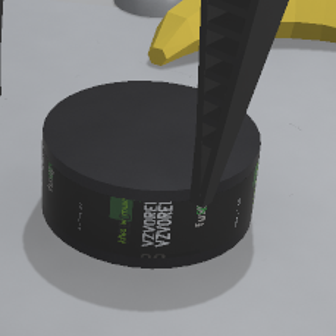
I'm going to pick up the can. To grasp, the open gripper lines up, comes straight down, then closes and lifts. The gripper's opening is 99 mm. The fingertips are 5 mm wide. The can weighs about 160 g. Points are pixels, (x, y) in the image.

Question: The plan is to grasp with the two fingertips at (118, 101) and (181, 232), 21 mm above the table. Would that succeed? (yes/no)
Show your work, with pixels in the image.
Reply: Way in: clear.
The fingers overlap it by 14 mm from their tips.
Width at the pads: 84 mm
Once gripped, the pads press on it head-on.
Weight: about 160 g
Center of mass: (148, 169), 3 mm horizontally from the middle of where it's gripped
The pads can hold that.
Answer: yes
